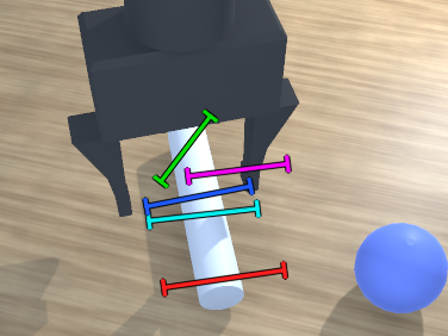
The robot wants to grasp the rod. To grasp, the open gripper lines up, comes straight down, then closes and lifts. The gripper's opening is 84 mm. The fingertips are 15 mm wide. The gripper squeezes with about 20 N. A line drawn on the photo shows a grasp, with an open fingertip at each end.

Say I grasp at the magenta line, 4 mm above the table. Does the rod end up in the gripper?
No
